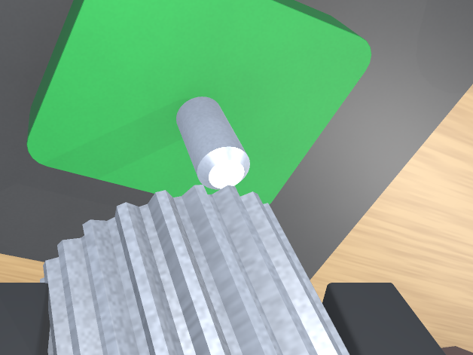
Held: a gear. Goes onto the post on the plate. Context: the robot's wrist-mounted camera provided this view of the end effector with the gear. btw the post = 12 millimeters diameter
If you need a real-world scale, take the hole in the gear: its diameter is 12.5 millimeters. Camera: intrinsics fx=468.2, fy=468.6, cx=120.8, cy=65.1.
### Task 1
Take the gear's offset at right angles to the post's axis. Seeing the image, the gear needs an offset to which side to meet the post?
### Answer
The right

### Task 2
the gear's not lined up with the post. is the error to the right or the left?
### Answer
to the left

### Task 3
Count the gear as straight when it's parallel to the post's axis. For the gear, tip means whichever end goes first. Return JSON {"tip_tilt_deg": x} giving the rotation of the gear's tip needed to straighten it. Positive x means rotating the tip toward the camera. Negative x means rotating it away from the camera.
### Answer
{"tip_tilt_deg": -16}

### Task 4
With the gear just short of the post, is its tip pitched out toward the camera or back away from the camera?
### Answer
Out toward the camera

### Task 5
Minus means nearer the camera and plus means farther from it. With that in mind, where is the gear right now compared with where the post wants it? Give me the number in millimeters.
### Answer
-9.1 mm

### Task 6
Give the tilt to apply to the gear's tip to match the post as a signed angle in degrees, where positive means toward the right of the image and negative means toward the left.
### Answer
+2°

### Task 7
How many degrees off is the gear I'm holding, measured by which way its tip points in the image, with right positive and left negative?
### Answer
-2°
